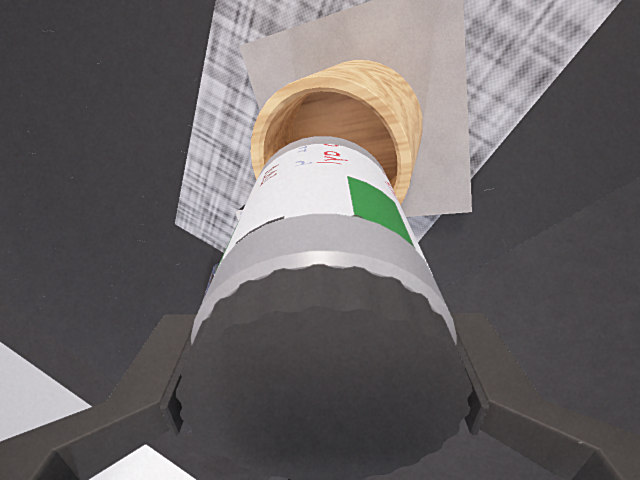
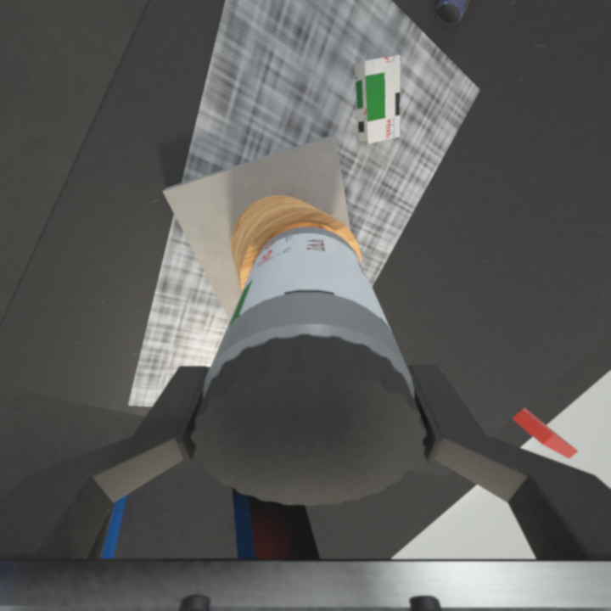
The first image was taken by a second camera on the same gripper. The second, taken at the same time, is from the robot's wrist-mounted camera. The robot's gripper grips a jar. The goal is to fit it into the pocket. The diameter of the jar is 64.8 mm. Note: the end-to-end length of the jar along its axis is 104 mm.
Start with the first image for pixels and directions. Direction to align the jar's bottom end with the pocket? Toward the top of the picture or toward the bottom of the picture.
up

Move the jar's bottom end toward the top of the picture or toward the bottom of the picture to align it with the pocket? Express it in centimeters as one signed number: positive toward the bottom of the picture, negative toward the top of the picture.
-0.9

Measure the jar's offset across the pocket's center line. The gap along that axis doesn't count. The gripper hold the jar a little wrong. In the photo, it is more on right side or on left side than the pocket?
Right side

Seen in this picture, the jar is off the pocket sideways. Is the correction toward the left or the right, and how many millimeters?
Toward the left, 6 mm

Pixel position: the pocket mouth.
(325, 167)

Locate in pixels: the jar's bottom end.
(322, 203)

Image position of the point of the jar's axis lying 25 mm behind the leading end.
(322, 229)

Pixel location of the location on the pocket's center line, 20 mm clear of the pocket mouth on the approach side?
(312, 182)

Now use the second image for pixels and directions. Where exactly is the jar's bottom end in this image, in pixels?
(307, 280)

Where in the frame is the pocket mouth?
(305, 277)

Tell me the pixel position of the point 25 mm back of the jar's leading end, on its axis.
(307, 301)

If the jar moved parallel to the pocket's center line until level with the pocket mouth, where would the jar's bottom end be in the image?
(296, 266)

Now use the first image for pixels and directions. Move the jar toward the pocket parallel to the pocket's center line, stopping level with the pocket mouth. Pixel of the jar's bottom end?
(335, 184)

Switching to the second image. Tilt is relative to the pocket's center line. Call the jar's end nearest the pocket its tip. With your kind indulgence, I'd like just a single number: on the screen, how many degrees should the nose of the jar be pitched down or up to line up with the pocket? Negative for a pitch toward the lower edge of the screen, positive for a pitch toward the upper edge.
-2°

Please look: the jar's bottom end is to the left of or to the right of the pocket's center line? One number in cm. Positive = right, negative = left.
-0.6

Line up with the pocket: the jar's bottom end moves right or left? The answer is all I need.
right
